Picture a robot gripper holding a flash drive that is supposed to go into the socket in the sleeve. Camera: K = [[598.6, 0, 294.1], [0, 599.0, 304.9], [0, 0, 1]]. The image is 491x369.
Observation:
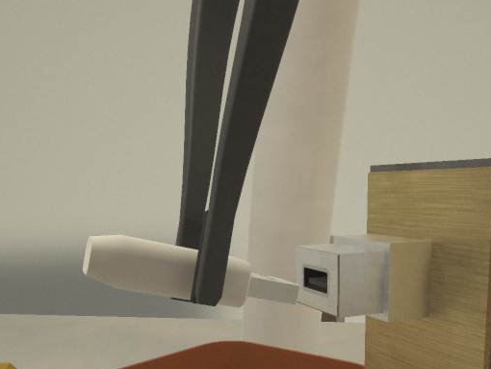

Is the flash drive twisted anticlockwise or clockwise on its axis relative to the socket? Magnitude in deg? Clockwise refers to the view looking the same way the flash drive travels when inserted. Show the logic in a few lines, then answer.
Across its tip, its midline runs from [285, 300] to [289, 281]
Matched to the socket, that would run from [285, 300] to [289, 281]
So it's rolled about 0°
Final answer: 0°
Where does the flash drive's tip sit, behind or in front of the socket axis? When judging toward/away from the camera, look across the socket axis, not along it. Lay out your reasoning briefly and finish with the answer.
Tip at [287, 291], socket at [315, 279]
Gap along the axis ≈ 12.4 mm
Pushed straight in, it lands at [334, 286]
Its miss has a component of 18.7 px toward the viewer
Scale that way ≈ 1.97 px/mm
Offset = 18.7 / 1.97 = 9.5 mm
Final answer: In front
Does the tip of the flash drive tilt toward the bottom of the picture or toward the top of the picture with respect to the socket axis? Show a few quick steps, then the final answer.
Tip at [287, 291]
30 mm back along its center line: [158, 268]
If it were straight, that would be at [157, 302]
The difference has a component of 34.7 px toward the top of the picture
At about 4.82 px/mm, that's 34.7 / 4.82 = 7.2 mm
Its rear end leans asin(7.2 / 30) = 14° that way, so its tip points toward the bottom of the picture
Final answer: Down
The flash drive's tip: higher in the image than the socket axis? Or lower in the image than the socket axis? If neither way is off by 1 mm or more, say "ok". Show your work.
Tip at [287, 291], socket at [315, 279]
Gap along the axis ≈ 12.4 mm
Pushed straight in, it lands at [334, 286]
Its miss has a component of 8.6 px toward the bottom of the picture
Scale that way ≈ 4.08 px/mm
Offset = 8.6 / 4.08 = 2.1 mm
Final answer: Lower
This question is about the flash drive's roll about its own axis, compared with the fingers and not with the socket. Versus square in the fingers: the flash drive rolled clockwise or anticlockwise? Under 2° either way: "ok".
Clockwise
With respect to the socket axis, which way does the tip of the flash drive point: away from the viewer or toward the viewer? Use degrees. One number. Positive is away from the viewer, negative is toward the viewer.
0
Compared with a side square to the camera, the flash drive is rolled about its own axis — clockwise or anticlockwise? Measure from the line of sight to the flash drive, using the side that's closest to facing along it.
Clockwise
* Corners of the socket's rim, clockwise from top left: [303, 266], [327, 272], [327, 294], [303, 286]
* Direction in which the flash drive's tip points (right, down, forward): [0.89, 0.15, 0.42]
